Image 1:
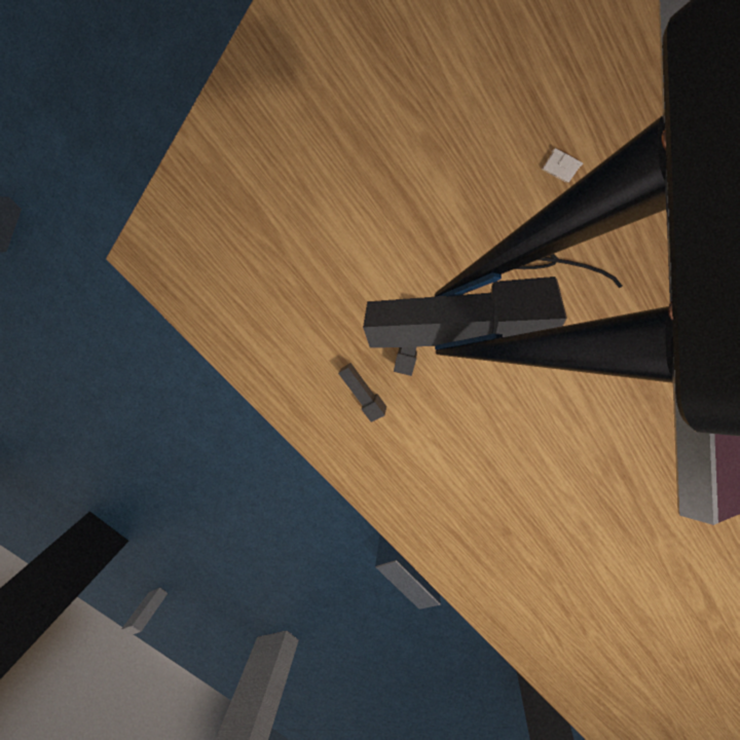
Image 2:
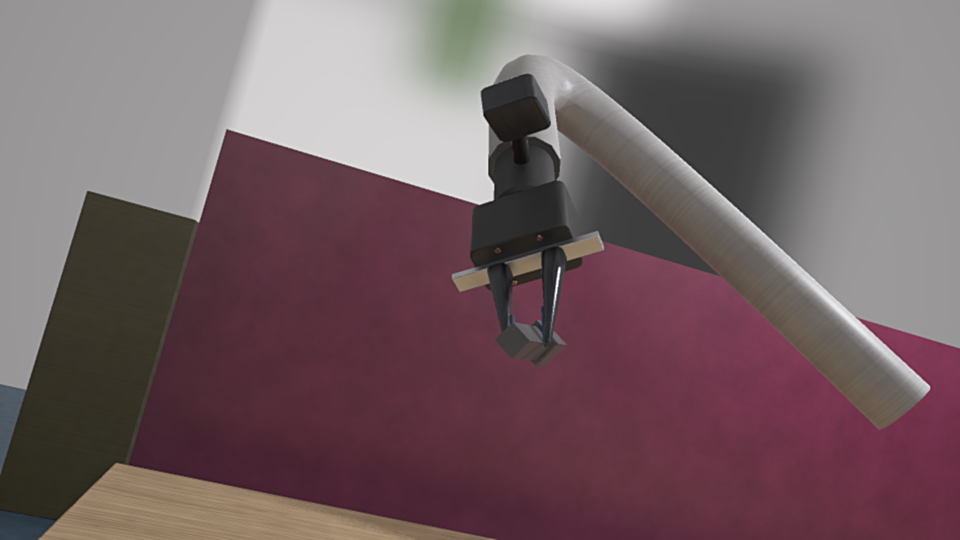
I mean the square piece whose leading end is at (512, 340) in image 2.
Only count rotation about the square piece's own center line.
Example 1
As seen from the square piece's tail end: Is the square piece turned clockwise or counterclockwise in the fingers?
clockwise
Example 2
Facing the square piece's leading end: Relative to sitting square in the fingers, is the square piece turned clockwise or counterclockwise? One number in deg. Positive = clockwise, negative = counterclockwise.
-29
